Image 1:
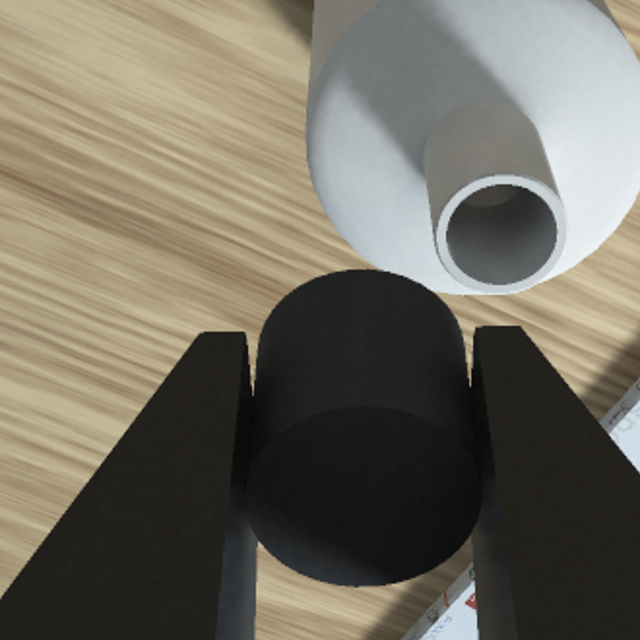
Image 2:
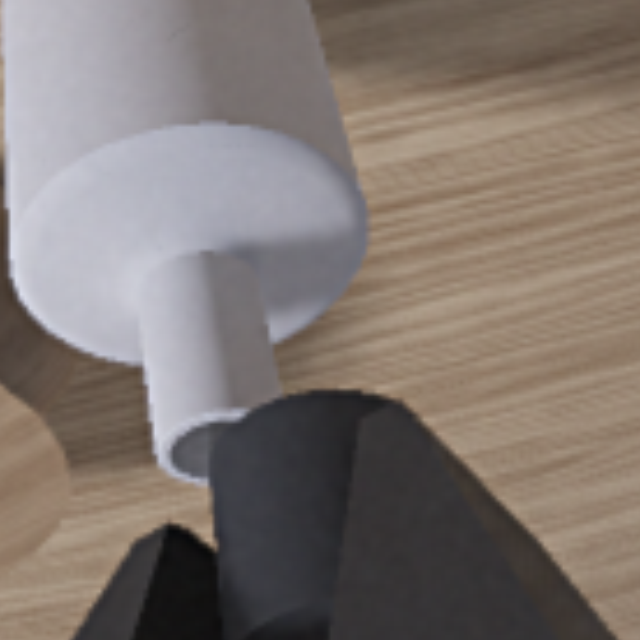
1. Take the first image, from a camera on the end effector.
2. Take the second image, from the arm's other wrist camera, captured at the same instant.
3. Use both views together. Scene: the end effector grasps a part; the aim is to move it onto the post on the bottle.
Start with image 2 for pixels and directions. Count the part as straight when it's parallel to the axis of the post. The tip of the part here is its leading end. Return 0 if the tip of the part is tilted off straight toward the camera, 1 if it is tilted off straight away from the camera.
1
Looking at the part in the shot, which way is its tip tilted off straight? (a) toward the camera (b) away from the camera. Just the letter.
b
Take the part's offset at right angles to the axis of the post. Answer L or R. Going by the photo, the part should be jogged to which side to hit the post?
L
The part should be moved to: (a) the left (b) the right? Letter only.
a
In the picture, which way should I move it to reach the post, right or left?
left
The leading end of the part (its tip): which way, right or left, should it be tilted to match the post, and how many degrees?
Left, 3°
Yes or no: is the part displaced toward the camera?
Yes
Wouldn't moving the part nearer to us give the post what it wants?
No
